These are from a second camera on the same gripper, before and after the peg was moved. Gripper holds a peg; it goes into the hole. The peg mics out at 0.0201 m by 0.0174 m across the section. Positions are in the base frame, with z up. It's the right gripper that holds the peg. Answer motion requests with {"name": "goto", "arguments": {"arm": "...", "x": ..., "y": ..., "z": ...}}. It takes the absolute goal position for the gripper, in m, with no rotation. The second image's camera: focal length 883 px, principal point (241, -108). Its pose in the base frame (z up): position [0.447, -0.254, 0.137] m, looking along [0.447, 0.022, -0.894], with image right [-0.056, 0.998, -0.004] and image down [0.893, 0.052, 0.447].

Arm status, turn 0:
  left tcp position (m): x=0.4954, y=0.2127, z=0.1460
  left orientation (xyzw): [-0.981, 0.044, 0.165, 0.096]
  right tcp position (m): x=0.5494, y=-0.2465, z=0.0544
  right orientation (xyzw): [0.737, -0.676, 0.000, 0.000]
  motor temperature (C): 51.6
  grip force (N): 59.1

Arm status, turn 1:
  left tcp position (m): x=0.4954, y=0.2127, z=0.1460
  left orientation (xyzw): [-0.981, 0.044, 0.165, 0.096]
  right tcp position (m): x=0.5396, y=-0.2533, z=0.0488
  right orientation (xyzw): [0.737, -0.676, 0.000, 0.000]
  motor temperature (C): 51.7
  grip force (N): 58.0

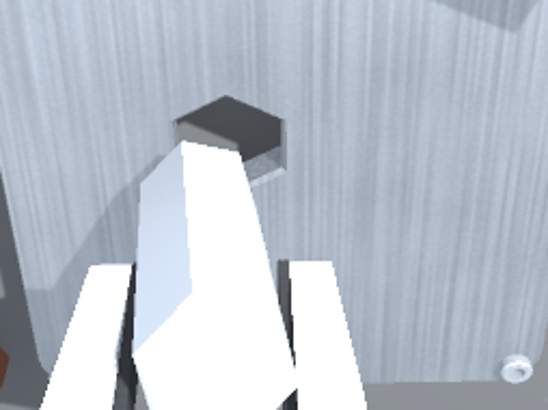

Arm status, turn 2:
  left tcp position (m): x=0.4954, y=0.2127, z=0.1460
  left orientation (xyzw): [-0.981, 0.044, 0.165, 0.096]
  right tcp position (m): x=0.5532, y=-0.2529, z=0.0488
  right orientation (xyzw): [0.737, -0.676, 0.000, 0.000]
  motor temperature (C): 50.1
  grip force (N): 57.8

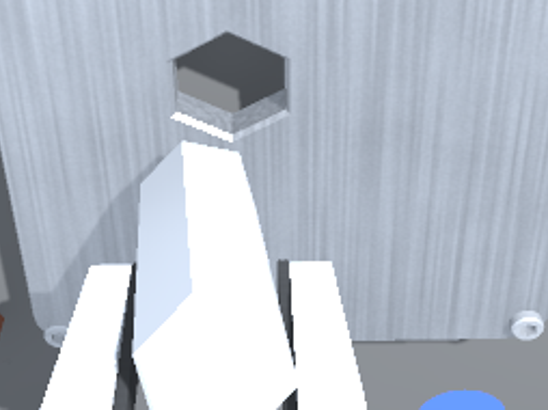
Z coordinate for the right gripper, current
0.0488 m
